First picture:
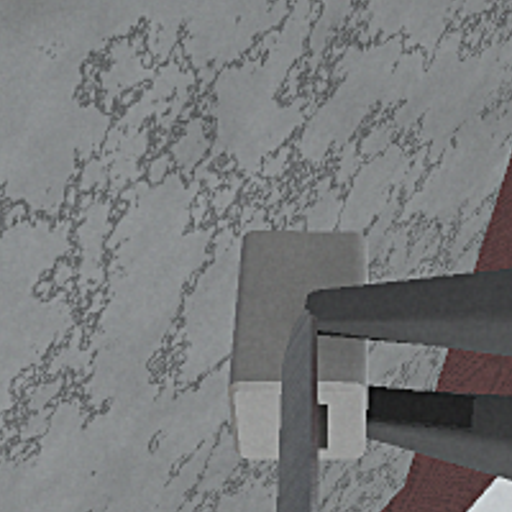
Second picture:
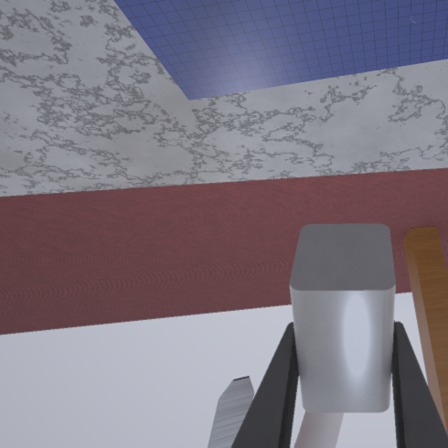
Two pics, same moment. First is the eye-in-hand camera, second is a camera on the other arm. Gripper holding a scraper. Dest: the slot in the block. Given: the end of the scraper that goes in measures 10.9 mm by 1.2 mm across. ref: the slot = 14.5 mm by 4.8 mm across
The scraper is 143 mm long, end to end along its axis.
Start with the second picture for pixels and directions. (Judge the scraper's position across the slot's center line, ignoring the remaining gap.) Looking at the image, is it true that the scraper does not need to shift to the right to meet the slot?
No
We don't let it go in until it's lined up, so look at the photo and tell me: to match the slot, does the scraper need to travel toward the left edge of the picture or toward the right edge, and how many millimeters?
Toward the right edge, 31 mm
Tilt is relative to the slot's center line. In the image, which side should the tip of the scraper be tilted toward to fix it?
Left
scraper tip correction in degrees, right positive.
-17
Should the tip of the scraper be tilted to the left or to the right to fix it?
The tip should be tilted to the left.
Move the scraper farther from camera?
No
